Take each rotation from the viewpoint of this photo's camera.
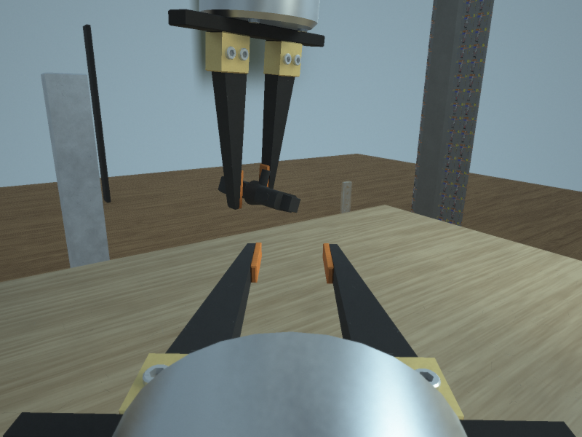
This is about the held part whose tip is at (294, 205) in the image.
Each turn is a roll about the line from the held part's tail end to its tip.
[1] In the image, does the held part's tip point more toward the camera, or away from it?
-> Toward
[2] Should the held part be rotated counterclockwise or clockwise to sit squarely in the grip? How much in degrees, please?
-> Counterclockwise, 19°
